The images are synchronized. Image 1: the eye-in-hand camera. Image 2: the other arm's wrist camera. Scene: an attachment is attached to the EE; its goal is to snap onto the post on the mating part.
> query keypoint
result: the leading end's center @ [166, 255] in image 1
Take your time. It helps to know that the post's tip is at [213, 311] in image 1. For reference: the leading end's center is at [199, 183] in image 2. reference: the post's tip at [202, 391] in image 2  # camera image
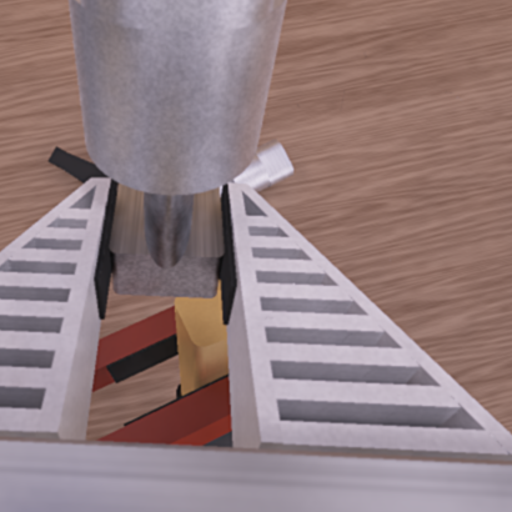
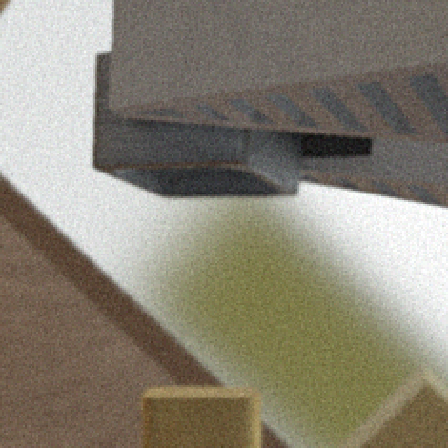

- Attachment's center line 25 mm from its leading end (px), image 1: [169, 172]
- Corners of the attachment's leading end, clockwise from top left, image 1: [122, 217], [213, 221], [217, 299], [112, 295]
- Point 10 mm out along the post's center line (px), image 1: [213, 289]
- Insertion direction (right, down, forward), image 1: [0.06, 0.75, 0.66]
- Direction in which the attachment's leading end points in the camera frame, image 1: [-0.02, 0.73, 0.69]
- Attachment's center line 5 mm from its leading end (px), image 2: [201, 144]
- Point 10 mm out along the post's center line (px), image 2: [201, 325]
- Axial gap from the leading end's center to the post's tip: 29.2 mm
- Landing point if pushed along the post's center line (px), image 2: [200, 399]
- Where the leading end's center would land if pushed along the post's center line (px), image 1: [172, 326]
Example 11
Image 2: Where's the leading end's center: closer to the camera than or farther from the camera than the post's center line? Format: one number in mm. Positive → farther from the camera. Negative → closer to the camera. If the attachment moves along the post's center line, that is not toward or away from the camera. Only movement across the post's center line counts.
-11.9
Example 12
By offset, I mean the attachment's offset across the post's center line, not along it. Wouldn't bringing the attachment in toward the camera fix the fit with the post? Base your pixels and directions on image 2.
No
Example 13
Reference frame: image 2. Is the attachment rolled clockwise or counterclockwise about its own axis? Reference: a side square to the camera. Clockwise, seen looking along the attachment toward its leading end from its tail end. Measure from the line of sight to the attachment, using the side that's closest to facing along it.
Clockwise
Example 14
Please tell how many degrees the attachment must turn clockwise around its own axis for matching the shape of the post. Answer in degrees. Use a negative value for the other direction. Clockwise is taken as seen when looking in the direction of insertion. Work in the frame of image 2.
-23
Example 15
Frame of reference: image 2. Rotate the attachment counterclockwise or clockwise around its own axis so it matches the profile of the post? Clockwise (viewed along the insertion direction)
Counterclockwise
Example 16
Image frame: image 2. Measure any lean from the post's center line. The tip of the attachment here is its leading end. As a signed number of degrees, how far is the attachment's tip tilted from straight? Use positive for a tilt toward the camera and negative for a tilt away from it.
+4°
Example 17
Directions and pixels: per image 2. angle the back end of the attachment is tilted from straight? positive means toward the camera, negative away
-4°
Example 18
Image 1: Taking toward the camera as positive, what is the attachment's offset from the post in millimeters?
4.5 mm
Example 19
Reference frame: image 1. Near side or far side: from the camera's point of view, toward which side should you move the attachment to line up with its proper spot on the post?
Far side
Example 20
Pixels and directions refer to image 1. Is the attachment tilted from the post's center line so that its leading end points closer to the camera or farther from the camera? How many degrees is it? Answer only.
2 degrees farther
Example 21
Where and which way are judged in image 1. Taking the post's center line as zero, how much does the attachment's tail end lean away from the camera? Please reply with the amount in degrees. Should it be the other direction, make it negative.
-2
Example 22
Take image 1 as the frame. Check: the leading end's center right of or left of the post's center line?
Left
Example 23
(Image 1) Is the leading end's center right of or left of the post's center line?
Left
